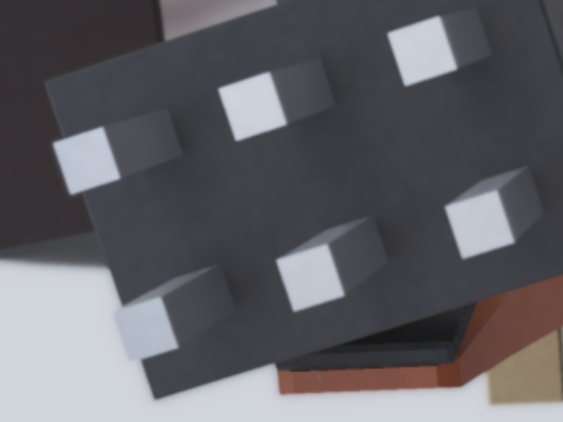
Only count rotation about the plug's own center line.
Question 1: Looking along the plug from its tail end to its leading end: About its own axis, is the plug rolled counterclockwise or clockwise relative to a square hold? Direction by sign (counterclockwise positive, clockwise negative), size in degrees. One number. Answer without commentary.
-15

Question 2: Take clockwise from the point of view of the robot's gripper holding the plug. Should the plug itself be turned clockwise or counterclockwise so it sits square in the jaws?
Counterclockwise

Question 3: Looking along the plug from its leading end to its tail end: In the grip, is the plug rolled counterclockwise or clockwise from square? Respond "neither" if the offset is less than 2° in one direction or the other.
Counterclockwise
